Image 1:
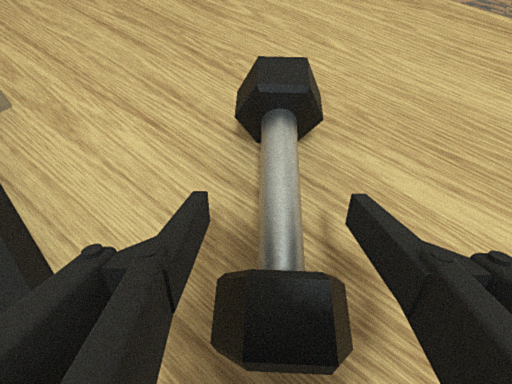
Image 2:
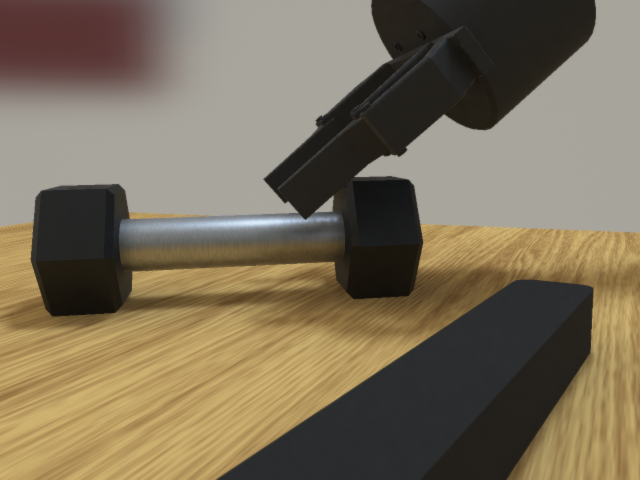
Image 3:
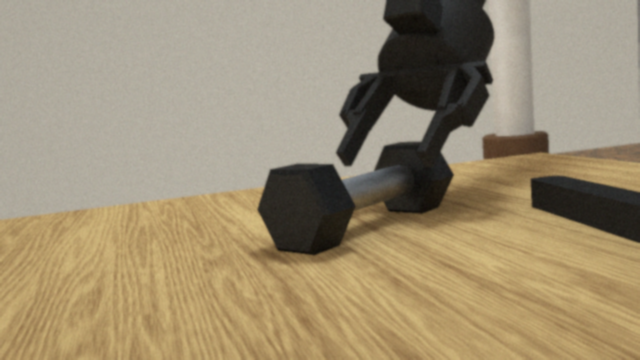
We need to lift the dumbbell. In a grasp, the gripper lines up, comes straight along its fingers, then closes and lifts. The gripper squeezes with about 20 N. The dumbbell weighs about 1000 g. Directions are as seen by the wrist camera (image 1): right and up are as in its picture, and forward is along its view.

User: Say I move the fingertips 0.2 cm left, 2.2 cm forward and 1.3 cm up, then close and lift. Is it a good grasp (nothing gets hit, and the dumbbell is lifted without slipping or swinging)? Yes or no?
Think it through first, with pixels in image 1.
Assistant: Open fingertips: [214, 182] and [328, 184]
Their height above the table: 3.3 cm
Way in: clear.
The fingers overlap it by 2.0 cm from their tips.
Width at the pads: 2.4 cm
Once gripped, the pads press on it head-on.
Weight: about 1000 g
Center of mass: [279, 185]
The pads can hold that.
Answer: Yes

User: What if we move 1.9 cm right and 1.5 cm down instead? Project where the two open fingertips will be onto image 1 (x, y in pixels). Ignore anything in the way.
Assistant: [248, 239] and [387, 241]

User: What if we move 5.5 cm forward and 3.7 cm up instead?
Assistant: [225, 150] and [315, 151]

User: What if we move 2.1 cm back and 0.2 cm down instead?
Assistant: [196, 216] and [372, 219]

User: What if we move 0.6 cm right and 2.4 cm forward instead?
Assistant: [228, 204] and [341, 206]

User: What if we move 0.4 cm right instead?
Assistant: [218, 207] and [357, 209]

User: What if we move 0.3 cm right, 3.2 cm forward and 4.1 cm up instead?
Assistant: [224, 136] and [330, 138]

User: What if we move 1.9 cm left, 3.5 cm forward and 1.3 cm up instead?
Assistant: [190, 182] and [293, 183]

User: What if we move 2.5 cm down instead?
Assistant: [209, 261] and [348, 264]
